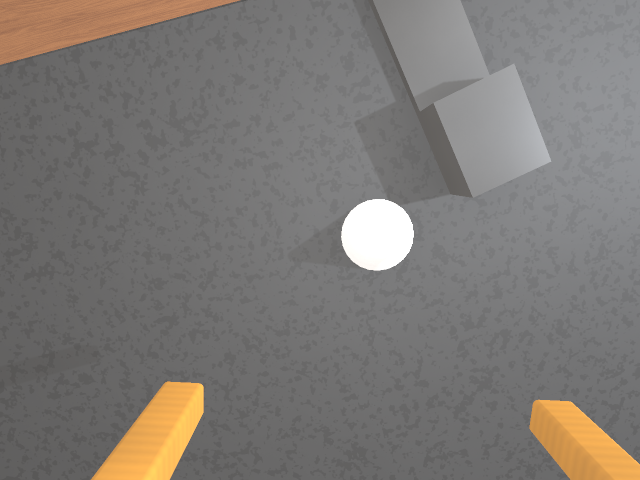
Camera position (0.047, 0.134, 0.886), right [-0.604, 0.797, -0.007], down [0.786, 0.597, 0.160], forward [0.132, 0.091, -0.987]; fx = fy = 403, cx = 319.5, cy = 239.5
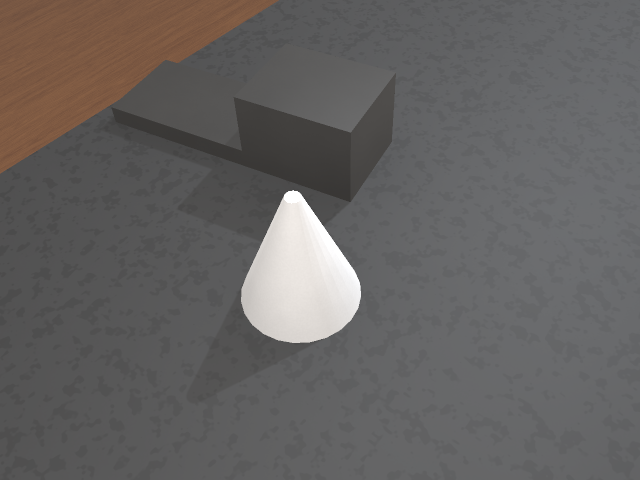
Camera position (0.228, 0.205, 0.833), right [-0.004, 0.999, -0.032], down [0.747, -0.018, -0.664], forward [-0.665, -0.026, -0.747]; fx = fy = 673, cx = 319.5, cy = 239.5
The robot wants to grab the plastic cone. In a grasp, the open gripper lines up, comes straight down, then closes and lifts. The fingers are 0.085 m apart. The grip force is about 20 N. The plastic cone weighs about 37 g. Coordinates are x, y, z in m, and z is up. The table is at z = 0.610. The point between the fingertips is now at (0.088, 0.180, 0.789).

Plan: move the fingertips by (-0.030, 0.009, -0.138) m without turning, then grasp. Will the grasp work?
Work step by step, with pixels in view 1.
Open fingertips: (313, 241) and (457, 248)
Their height above the table: 0.041 m
Way in: clear.
The fingers overlap it by 0.015 m from their tips.
Width at the pads: 0.016 m
Once gripped, the pads press on it about 20° from head-on.
Weight: about 37 g
Center of mass: (380, 238), 0.000 m horizontally from the middle of where it's gripped
The pads can hold that.
Answer: Yes.

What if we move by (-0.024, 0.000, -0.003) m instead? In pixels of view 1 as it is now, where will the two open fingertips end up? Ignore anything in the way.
(259, 325) and (585, 341)

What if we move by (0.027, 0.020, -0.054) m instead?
(245, 402) and (454, 412)

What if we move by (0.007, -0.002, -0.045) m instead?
(223, 342) and (450, 353)

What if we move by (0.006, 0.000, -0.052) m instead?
(233, 337) and (451, 348)

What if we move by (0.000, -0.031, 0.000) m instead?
(102, 329) and (437, 345)

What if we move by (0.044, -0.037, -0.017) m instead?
(42, 404) and (317, 417)
